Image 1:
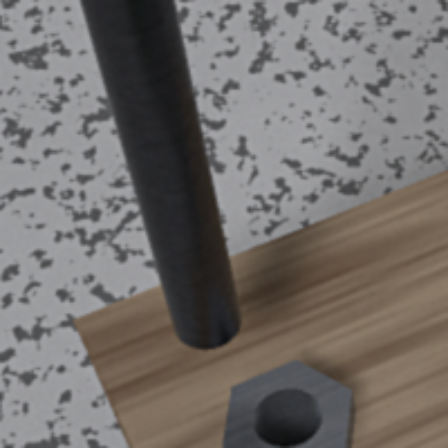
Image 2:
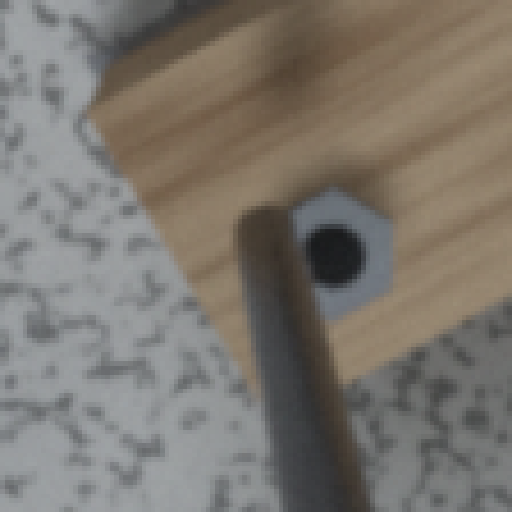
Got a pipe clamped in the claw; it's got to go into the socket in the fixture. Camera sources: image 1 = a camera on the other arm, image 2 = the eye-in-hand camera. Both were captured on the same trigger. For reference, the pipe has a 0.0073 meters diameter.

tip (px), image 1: (207, 320)
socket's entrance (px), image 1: (287, 417)
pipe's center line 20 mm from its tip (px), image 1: (179, 209)
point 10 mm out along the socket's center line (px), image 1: (274, 367)
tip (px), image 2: (266, 236)
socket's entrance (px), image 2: (332, 256)
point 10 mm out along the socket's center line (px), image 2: (335, 276)
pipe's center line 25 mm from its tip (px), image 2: (282, 305)
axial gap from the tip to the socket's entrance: 0.0116 m
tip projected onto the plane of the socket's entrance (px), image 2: (266, 214)
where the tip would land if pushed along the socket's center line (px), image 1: (226, 380)
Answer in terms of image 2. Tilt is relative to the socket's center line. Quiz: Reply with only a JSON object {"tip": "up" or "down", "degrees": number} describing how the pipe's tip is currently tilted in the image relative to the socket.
{"tip": "up", "degrees": 4}
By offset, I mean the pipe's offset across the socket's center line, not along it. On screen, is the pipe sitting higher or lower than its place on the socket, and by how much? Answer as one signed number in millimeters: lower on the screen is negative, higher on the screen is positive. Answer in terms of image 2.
+5.1 mm
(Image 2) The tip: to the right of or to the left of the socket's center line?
left
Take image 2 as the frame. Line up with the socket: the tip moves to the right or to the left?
right
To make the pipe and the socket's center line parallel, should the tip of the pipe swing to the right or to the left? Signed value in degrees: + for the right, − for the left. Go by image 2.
3
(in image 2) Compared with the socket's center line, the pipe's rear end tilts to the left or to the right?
right
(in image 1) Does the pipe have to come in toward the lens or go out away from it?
in
